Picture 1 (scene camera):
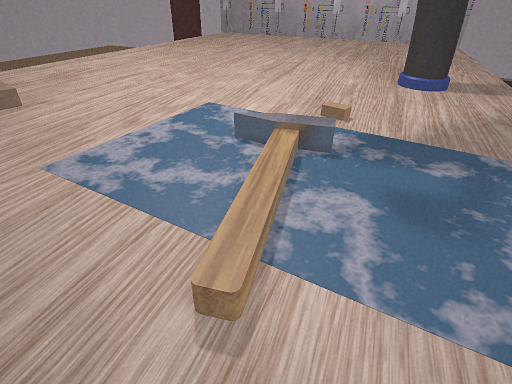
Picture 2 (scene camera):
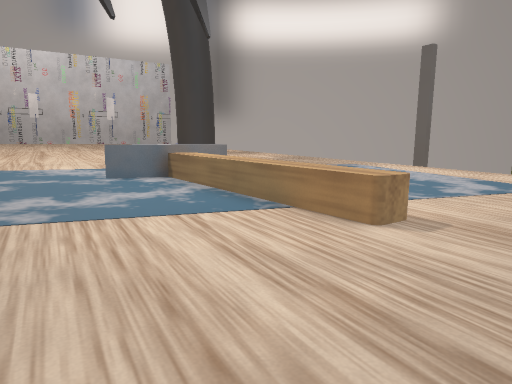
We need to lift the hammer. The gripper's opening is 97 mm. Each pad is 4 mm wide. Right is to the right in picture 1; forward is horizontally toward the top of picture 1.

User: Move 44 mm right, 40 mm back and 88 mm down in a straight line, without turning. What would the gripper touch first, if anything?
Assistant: Nothing
